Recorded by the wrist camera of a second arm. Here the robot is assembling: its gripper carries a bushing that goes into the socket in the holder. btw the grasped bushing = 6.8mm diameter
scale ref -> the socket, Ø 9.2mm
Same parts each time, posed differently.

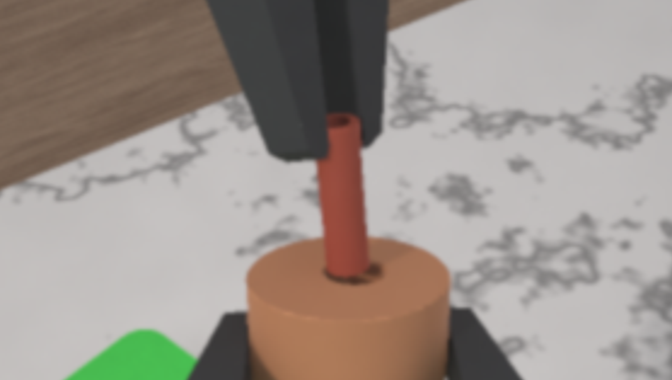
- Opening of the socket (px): [355, 271]
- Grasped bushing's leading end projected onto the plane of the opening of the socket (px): [348, 268]

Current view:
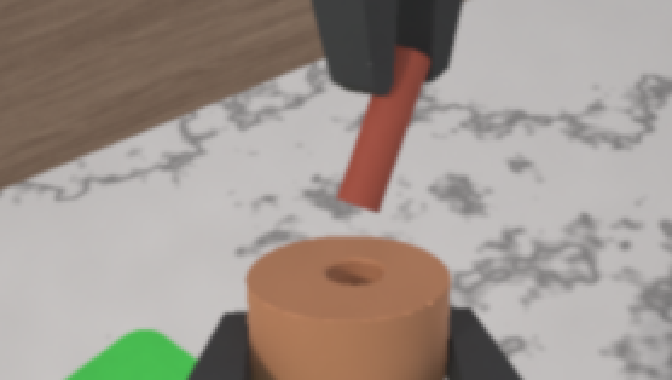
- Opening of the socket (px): [355, 271]
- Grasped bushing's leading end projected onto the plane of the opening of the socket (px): [357, 271]

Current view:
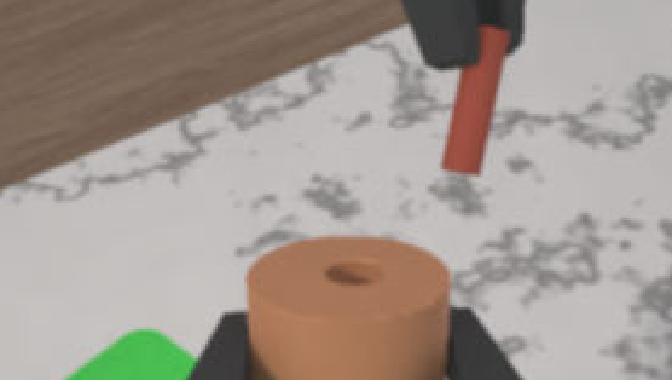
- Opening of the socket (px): [355, 271]
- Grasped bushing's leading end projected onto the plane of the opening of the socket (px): [457, 222]

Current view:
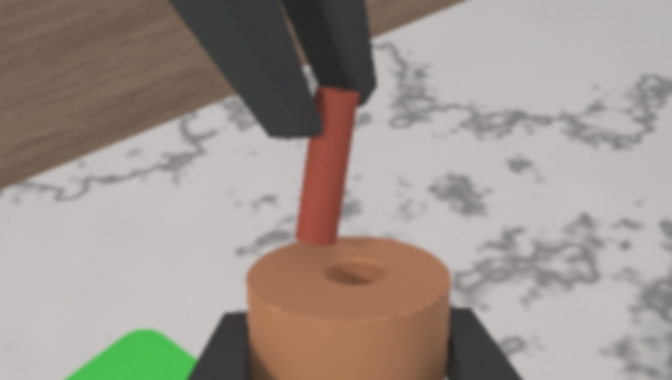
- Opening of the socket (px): [355, 271]
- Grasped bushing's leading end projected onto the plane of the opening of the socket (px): [316, 256]

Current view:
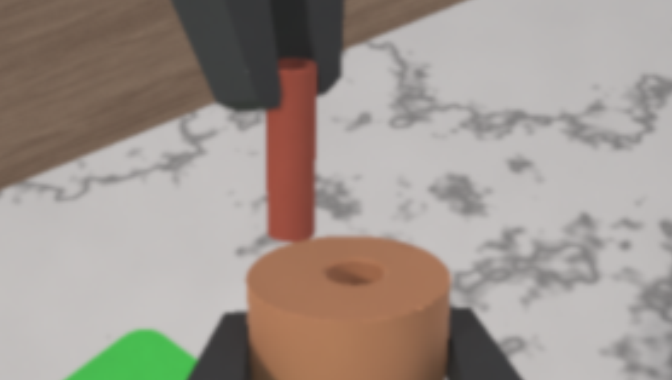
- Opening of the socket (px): [355, 271]
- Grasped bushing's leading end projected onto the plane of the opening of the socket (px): [293, 299]

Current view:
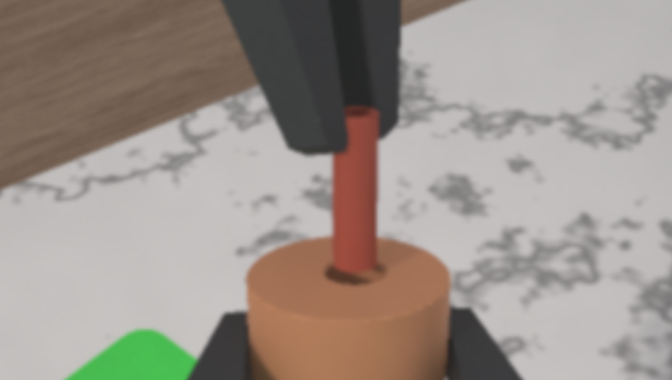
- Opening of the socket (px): [355, 271]
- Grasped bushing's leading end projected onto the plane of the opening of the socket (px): [355, 271]

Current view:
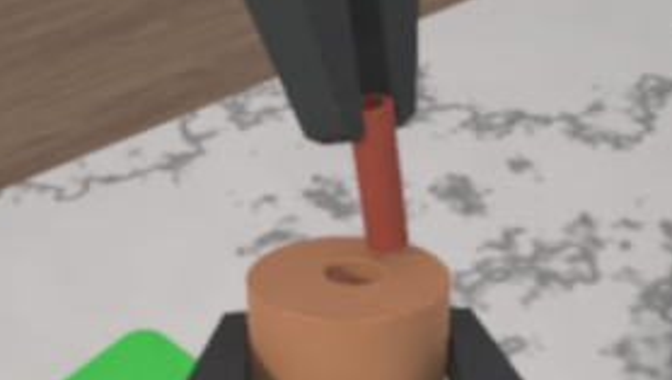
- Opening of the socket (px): [355, 271]
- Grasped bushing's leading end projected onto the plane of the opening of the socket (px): [387, 256]

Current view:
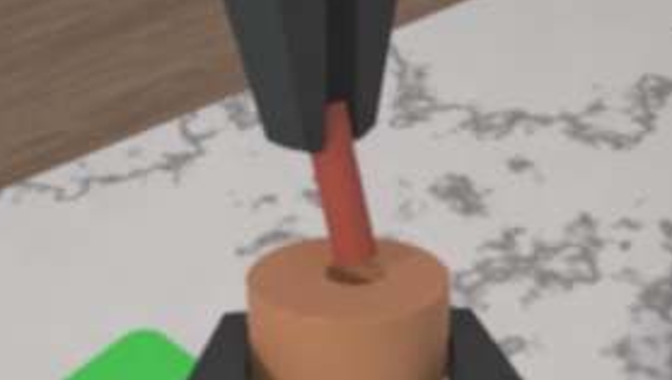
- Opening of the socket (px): [355, 271]
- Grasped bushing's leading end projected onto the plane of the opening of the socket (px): [356, 271]
